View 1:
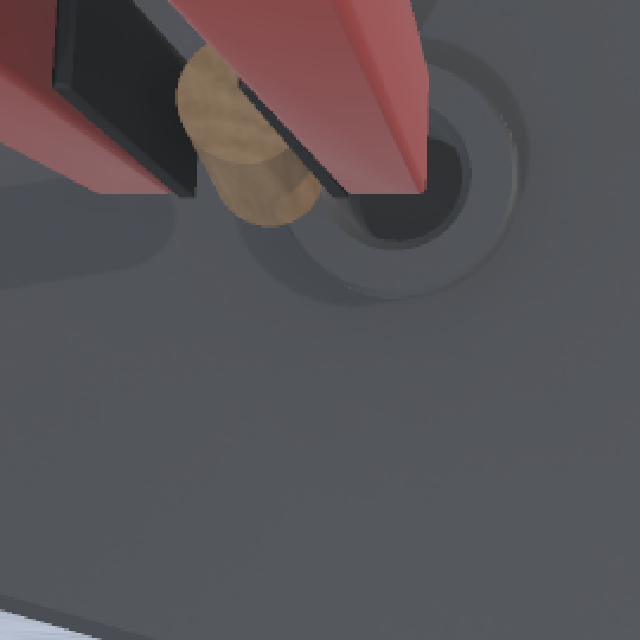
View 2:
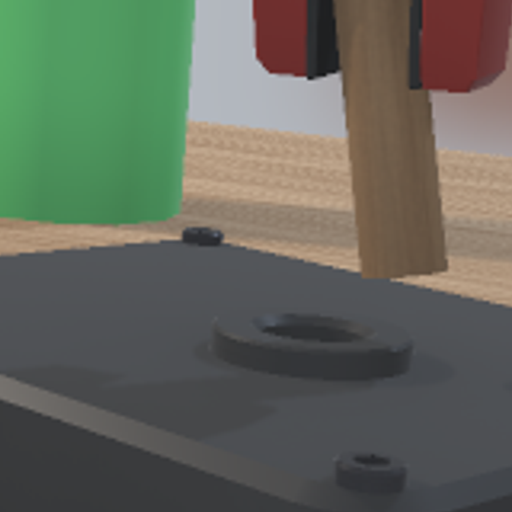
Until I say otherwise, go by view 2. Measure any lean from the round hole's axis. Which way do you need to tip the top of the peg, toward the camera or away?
toward
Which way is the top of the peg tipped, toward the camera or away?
away
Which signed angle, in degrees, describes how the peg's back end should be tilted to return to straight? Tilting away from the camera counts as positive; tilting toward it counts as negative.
-4.3°
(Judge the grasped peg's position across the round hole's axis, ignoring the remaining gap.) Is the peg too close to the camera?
Yes.
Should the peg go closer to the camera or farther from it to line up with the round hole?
Farther
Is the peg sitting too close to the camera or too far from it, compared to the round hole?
Too close
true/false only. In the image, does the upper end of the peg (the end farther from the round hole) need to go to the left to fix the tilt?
false
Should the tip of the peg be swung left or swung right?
It should be swung left.
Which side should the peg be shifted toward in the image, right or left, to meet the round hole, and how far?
Left, 10 mm
